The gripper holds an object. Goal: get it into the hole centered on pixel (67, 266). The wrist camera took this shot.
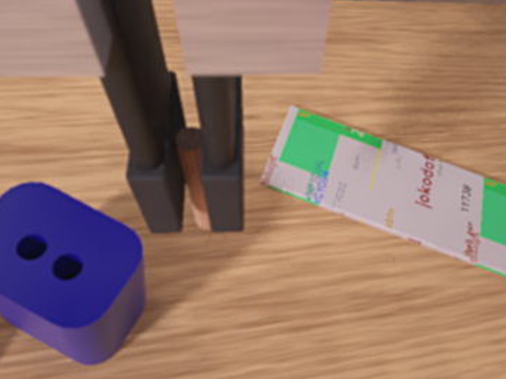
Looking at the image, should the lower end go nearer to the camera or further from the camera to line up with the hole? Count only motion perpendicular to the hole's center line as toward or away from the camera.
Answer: nearer
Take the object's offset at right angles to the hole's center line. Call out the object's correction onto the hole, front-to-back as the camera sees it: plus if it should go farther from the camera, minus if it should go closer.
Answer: -2 mm
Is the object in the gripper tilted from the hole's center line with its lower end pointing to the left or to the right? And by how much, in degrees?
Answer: right, 10°
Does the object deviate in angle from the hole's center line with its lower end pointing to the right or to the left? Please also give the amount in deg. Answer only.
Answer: right, 10°
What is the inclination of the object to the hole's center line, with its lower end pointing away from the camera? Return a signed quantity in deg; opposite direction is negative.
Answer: 0
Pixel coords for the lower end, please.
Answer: [207, 218]
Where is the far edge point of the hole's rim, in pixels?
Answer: [67, 253]
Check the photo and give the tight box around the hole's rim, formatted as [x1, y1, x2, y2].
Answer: [51, 253, 83, 280]
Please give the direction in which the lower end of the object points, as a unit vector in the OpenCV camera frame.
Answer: [0.00, 0.51, 0.86]
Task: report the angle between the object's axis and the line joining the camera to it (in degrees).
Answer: 27°
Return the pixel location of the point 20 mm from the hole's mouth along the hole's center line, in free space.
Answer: [53, 231]
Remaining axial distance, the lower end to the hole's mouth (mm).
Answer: 14 mm
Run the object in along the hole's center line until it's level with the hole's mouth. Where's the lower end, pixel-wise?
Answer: [202, 243]
